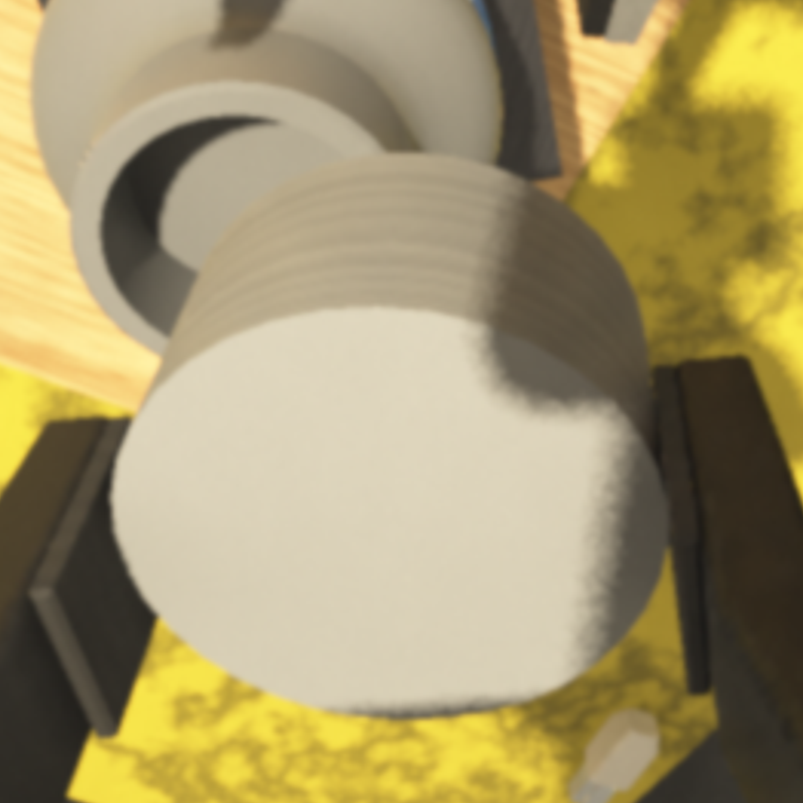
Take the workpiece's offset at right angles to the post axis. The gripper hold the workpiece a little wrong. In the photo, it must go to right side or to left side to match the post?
Left side

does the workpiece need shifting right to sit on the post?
no

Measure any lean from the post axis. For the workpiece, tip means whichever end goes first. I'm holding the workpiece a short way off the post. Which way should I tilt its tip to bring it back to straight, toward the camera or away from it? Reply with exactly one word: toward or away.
away

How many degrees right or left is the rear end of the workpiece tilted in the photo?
6° left.

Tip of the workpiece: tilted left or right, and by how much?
Right by 6°

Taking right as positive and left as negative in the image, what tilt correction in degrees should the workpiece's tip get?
-6°
